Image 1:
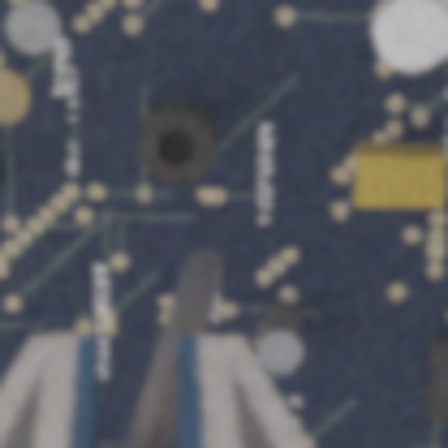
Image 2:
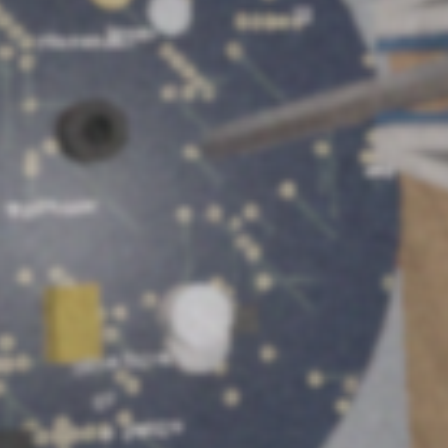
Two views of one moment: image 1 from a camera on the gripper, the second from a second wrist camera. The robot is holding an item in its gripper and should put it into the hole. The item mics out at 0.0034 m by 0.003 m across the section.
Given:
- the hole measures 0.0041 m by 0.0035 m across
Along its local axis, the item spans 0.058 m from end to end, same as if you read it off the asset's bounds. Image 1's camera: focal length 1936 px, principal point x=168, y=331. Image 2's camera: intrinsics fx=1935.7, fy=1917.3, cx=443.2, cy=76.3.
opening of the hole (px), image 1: x=176, y=148
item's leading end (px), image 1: x=204, y=266
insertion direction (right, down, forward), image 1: [0.05, -0.38, 0.92]
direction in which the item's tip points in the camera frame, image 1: [0.11, -0.35, 0.93]
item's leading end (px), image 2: x=213, y=145
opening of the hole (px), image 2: x=98, y=129
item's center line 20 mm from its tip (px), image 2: x=304, y=118
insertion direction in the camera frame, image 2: [-0.49, 0.09, 0.87]
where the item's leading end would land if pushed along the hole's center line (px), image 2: x=100, y=162
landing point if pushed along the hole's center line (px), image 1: x=215, y=148

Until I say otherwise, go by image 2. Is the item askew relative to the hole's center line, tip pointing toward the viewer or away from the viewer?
toward

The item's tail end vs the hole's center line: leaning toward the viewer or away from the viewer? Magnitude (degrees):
away, 2°

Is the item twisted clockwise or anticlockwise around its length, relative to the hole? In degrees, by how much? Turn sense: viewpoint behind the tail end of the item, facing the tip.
Unclear from this view: somewhere between 13° clockwise and 18° anticlockwise. A closer look or another angle would help.

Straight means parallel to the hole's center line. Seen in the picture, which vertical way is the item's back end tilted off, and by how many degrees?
Up, 3°

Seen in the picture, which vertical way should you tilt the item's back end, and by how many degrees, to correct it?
Down, 3°

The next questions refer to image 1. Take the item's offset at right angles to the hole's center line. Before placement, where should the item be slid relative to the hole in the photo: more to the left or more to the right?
It should be slid more to the left.

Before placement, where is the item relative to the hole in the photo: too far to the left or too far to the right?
It's too far to the right.
